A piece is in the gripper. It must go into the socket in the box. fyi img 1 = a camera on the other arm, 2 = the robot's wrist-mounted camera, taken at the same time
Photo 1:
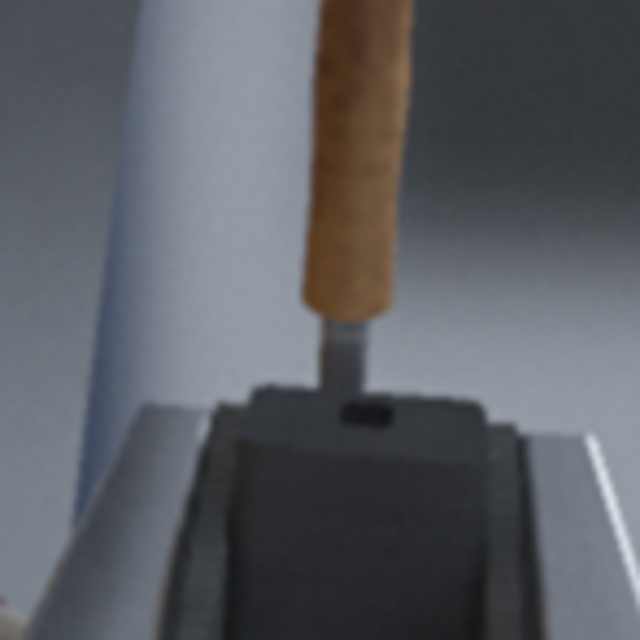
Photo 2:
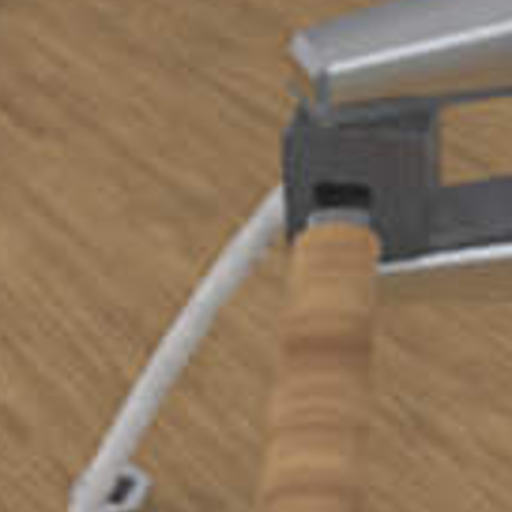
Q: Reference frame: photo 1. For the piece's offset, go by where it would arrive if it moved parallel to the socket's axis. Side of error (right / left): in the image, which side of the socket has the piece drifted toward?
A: Left
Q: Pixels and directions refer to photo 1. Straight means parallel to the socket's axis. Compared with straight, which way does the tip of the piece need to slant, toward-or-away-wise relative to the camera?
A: Toward the camera
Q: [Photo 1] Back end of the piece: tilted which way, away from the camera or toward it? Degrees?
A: Toward the camera, 8.0°
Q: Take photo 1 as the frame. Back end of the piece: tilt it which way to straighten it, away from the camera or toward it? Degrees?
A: Away from the camera, 8.0°
